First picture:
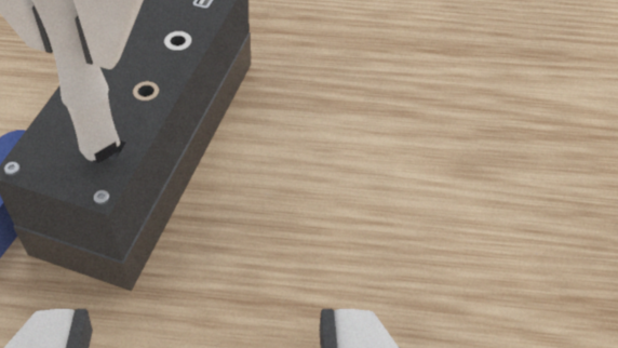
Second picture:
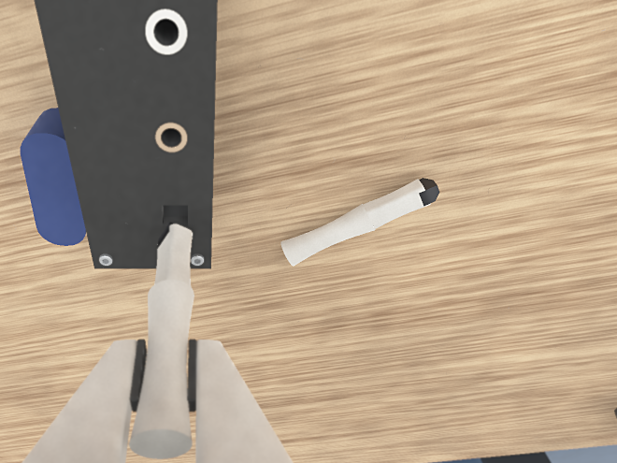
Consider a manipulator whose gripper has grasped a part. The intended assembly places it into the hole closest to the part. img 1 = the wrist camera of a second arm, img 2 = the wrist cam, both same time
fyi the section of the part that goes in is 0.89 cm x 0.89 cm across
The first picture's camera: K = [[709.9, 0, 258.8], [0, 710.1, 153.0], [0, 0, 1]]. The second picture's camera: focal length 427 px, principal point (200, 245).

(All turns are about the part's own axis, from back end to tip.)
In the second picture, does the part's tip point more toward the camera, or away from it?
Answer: Away
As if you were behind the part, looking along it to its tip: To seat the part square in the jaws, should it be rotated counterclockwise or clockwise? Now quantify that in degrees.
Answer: Counterclockwise, 30°
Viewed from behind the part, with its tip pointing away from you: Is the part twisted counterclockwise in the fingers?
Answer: No
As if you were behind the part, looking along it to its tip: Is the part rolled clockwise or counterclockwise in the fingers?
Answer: Clockwise
